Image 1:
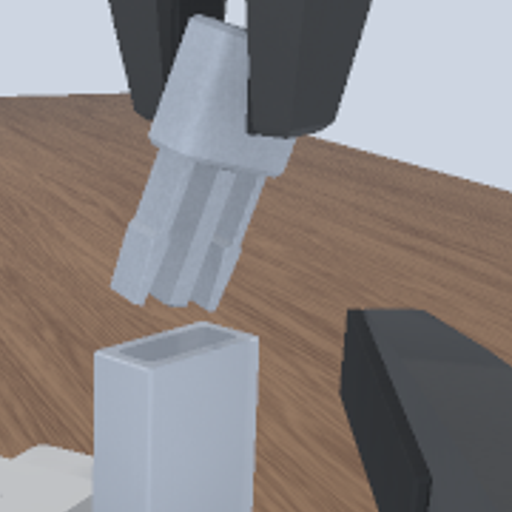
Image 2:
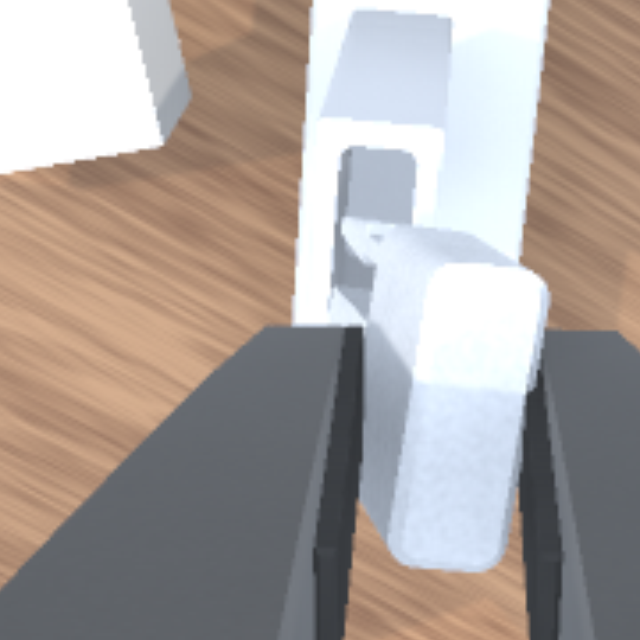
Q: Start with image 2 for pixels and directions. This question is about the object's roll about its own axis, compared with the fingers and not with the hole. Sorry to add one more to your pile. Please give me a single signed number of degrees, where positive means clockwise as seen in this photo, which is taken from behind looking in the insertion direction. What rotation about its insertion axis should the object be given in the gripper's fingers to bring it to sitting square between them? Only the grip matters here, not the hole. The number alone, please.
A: -8.5
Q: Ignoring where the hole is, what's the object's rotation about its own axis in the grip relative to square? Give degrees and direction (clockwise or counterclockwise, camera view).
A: 8.5° clockwise
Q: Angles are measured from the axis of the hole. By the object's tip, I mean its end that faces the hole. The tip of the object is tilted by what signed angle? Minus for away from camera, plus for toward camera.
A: -13.5°
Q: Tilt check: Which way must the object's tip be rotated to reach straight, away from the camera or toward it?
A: The tip must be rotated 13.5° toward the camera.
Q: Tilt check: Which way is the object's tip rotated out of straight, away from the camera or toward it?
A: The tip is rotated 13.5° away from the camera.
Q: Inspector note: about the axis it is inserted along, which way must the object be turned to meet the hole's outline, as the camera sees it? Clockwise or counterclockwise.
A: counterclockwise
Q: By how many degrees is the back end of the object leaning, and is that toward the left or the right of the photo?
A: 12.6°, toward the right.
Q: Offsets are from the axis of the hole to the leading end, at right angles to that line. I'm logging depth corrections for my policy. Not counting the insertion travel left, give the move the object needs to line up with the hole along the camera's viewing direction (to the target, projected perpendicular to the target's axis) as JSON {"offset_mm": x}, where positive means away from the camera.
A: {"offset_mm": -3.8}
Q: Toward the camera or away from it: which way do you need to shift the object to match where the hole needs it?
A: Toward
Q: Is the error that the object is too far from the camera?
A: Yes
